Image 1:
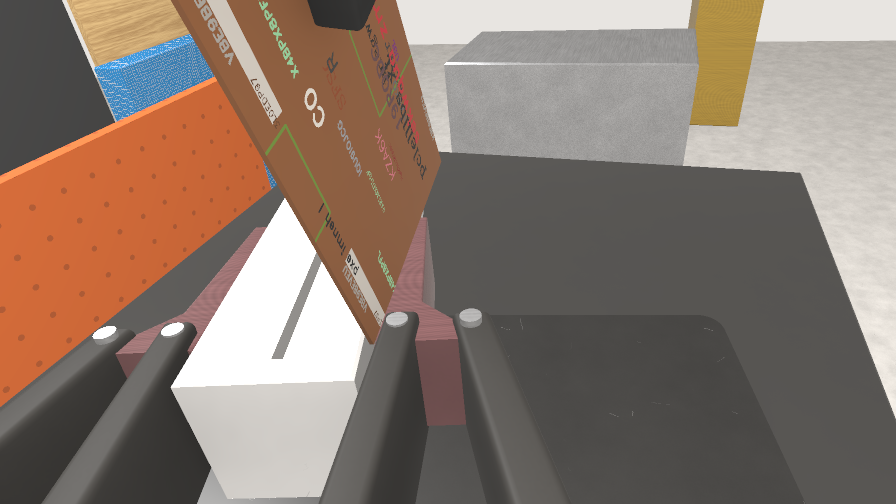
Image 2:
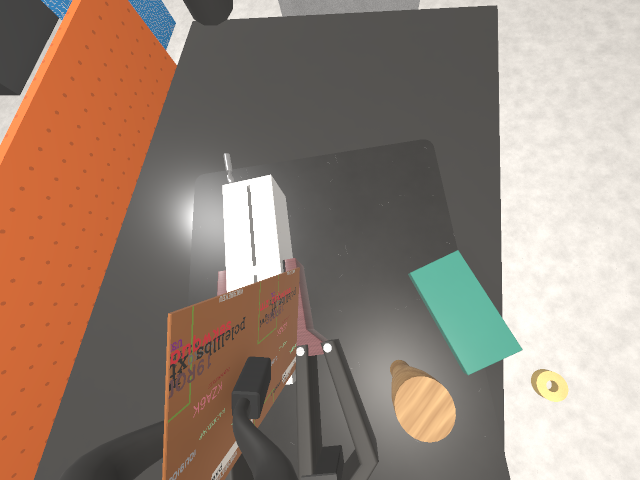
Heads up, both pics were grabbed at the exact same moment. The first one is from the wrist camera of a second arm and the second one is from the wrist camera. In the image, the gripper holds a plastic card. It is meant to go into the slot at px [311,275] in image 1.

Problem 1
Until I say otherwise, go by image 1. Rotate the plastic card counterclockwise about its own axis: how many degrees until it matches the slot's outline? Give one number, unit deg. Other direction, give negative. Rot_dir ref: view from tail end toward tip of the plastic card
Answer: 14

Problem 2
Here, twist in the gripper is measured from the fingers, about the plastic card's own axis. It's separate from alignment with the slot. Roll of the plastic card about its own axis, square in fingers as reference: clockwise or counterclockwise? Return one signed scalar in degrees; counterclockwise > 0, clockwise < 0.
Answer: 0

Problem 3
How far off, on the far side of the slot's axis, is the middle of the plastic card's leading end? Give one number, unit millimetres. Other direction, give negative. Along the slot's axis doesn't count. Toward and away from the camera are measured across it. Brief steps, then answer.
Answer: Image 1: tip at (410,241), slot at (311,275)
Image 2: tip at (297,318), slot at (258,322)
Let g be the gap along the axis, d the offset away from image 1's camera, and s the offset to the right in image 1
s ≈ 23.4 mm
In image 1 it looks 1.7 mm out along the axis: 0.84 g + 0.54 d - 0.06 s = 1.7
In image 2 it looks -0.1 mm across the axis (down is positive): -0.95 d - 0.31 s = -0.1
Solving: g = 8.5 mm, d = -7.5 mm
Answer: -7.5

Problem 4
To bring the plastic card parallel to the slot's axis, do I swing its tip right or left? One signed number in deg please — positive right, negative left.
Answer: -10

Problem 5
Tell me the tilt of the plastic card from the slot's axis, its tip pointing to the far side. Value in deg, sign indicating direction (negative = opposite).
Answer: 12

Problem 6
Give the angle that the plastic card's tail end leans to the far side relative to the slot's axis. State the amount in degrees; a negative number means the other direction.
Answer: -12
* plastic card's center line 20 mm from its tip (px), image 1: (384,172)
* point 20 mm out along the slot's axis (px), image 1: (290,199)
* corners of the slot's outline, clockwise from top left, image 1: (331,217), (339,216), (283,358), (270,359)
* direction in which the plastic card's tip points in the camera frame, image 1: [0.21, 0.66, 0.72]
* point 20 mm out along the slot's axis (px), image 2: (243,324)
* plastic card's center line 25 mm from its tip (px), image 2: (279,335)
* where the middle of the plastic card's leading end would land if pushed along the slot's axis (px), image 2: (300,317)
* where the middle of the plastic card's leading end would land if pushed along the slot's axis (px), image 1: (415,271)

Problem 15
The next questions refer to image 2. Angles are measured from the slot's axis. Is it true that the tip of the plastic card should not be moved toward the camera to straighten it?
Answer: Yes

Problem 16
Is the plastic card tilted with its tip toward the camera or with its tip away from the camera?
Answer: It's tilted 7° with its tip toward the camera.
